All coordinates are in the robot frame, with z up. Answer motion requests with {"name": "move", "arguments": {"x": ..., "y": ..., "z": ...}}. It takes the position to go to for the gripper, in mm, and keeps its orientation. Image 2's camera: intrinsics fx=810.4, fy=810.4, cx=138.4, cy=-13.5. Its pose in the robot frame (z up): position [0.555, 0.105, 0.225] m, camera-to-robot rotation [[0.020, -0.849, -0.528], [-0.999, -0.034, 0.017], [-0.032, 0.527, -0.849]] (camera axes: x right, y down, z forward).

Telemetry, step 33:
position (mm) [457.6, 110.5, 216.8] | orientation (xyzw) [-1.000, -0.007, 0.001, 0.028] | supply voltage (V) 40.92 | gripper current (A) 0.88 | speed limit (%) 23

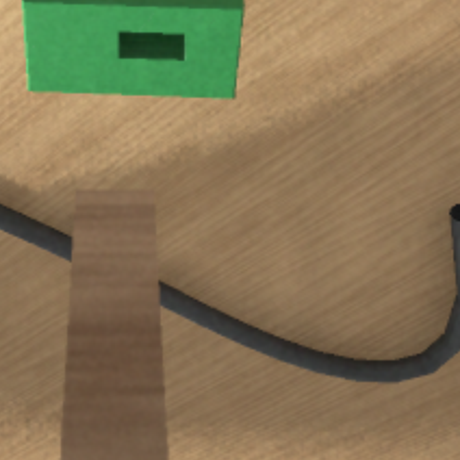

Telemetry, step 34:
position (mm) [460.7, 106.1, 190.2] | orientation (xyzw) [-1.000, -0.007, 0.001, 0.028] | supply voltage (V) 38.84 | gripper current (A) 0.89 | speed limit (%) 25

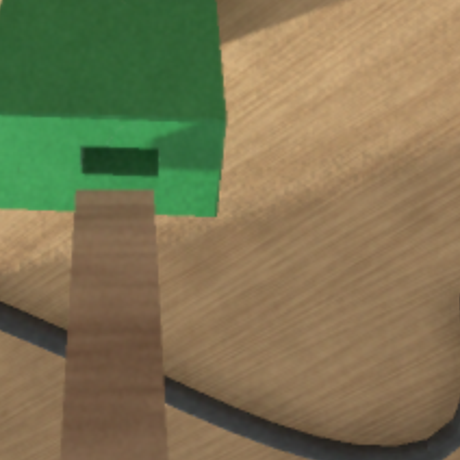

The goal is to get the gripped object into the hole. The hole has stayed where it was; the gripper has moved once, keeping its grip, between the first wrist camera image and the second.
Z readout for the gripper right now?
190.2 mm
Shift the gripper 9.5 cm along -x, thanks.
{"name": "move", "arguments": {"x": 365.7, "y": 106.1, "z": 190.2}}
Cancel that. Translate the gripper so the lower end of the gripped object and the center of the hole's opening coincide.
{"name": "move", "arguments": {"x": 464.4, "y": 105.6, "z": 185.1}}
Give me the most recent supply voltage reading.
38.84 V
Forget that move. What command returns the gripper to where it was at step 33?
{"name": "move", "arguments": {"x": 457.6, "y": 110.5, "z": 216.8}}
